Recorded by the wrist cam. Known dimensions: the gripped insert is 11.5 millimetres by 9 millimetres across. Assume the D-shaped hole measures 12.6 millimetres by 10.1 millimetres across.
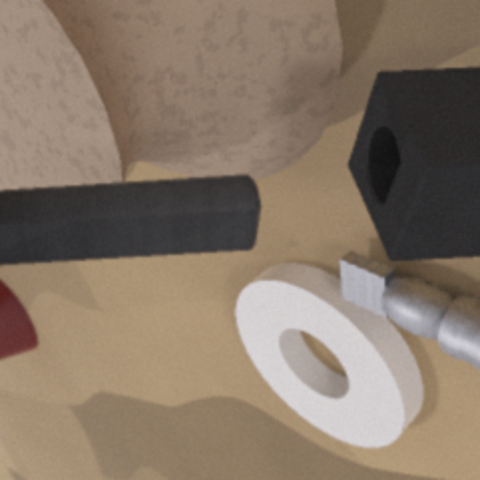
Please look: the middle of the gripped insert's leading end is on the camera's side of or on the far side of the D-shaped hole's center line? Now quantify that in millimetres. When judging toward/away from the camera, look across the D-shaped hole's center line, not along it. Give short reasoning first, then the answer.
Tip at (255, 212), D-shaped hole at (382, 166)
Gap along the axis ≈ 22.1 mm
Pushed straight in, it lands at (403, 205)
Its miss has a component of 17.7 px towards the camera
Scale that way ≈ 2.87 px/mm
Offset = 17.7 / 2.87 = 6.2 mm
Answer: camera's side, 6.2 mm
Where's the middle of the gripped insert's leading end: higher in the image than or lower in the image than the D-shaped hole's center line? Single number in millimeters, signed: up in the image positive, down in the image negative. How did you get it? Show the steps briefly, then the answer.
Tip at (255, 212), D-shaped hole at (382, 166)
Gap along the axis ≈ 22.1 mm
Pushed straight in, it lands at (403, 205)
Its miss has a component of 40.3 px down in the image
Scale that way ≈ 6.59 px/mm
Offset = 40.3 / 6.59 = 6.1 mm
Answer: -6.1
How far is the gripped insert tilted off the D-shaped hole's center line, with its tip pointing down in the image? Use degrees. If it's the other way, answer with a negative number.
-1
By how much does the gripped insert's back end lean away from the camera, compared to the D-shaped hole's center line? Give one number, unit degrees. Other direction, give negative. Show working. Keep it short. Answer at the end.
If it were straight, the gripped insert would be seen about 75° from end-on
It's seen about 79° from end-on
Its back end leans 79 - 75 = 4° away from the camera, so its tip points towards the camera
Answer: 4
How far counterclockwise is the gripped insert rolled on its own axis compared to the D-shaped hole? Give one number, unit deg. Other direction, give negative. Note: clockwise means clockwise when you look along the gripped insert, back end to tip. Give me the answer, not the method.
0
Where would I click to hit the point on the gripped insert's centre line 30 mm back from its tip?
(52, 225)
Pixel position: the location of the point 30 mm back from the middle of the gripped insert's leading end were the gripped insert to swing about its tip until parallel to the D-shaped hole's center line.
(52, 222)
